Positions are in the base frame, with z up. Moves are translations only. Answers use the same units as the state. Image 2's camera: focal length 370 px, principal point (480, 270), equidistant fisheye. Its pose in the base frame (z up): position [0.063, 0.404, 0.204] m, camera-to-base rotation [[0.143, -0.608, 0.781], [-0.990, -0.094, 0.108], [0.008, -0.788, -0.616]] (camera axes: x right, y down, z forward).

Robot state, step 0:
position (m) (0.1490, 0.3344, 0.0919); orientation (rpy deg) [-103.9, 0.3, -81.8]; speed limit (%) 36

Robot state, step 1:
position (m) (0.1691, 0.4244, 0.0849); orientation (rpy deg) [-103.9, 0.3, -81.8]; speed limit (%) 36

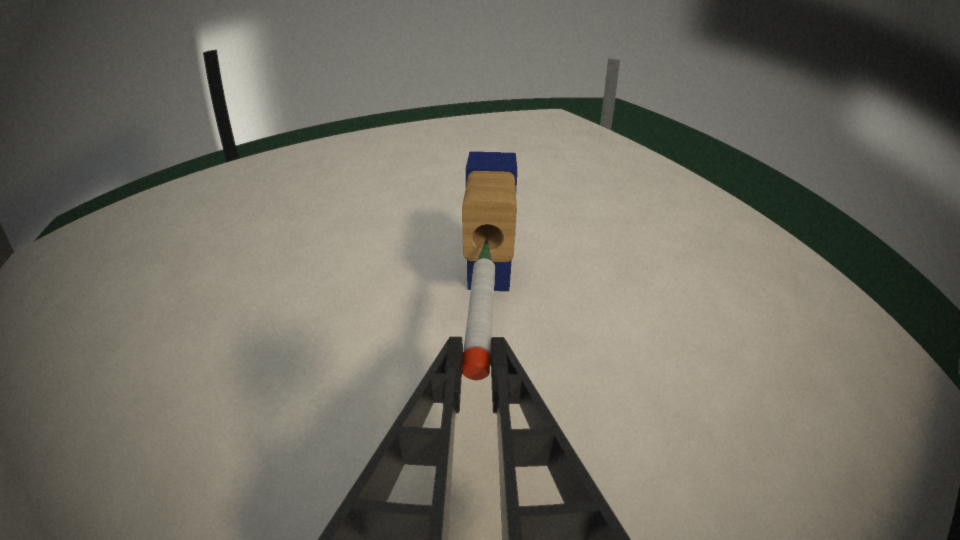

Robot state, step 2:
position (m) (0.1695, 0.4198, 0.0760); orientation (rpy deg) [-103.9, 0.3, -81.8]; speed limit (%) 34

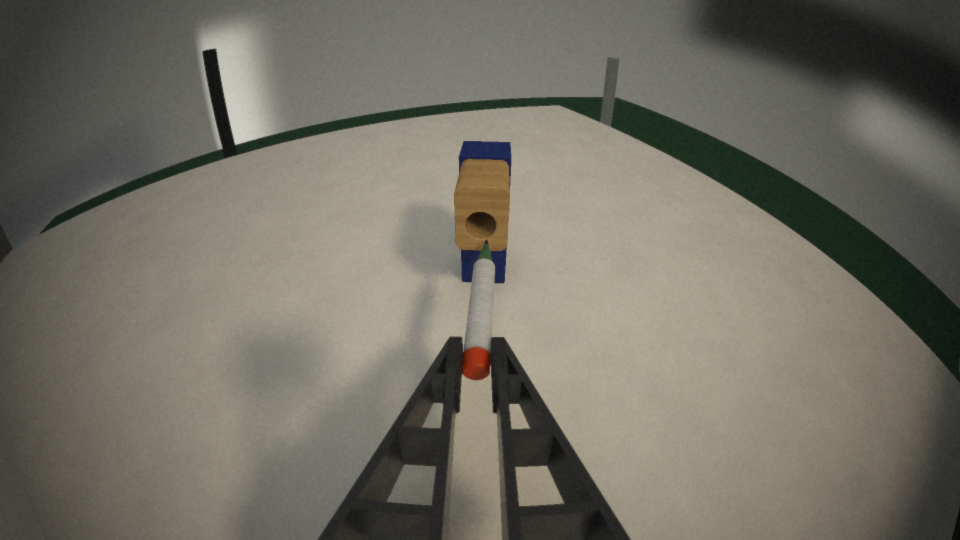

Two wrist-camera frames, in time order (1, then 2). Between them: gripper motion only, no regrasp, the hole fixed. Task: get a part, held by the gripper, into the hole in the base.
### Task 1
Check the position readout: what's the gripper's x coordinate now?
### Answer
0.1695

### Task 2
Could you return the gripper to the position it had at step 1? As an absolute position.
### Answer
(0.1691, 0.4244, 0.0849)
